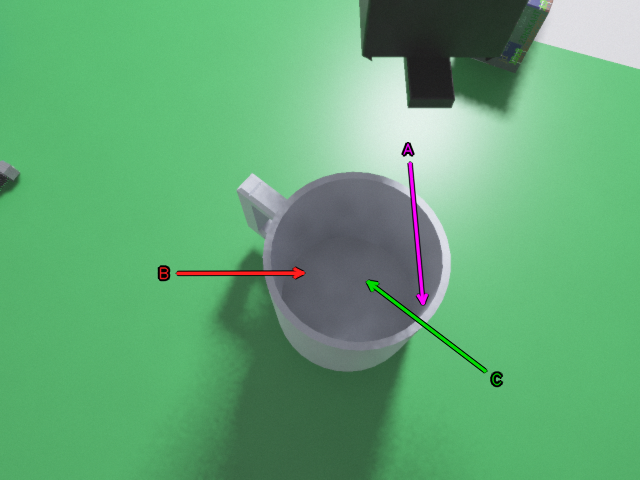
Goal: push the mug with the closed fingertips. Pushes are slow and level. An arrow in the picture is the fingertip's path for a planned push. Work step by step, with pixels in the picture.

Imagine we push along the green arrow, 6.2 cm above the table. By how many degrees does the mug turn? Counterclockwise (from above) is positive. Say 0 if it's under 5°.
Center of mass: [341, 277]
Path: [485, 371] to [368, 282]
Looking along the push, its line passes 0.1 cm left of the center of mass.
That leaves almost no lever to turn it.
Answer: 0
